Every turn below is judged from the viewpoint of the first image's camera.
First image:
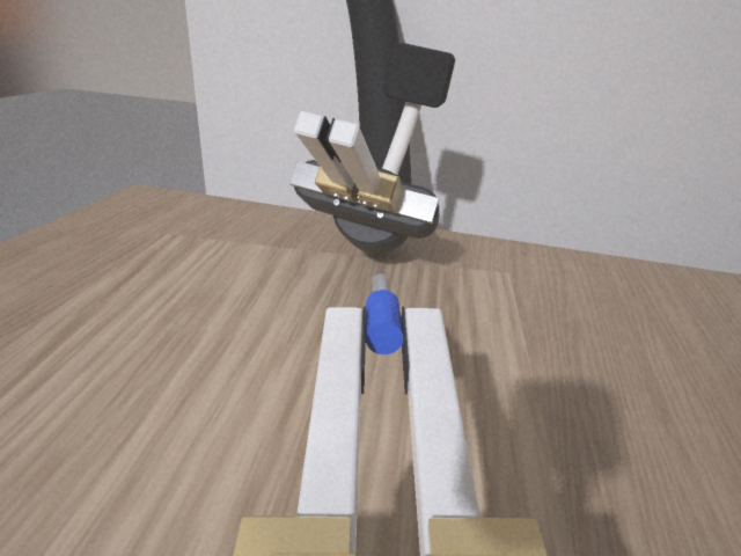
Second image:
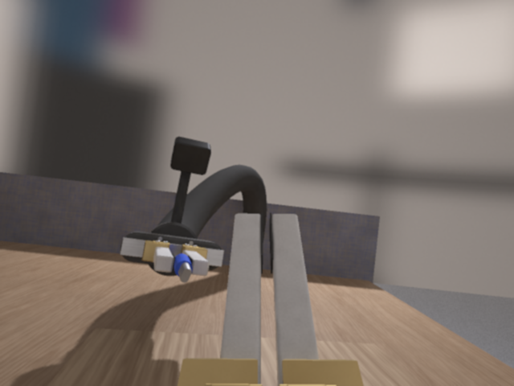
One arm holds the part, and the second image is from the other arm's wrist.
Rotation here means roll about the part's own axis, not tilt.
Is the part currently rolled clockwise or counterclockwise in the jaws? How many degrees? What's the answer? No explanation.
15° counterclockwise

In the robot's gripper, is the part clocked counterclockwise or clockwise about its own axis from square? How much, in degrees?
15° counterclockwise
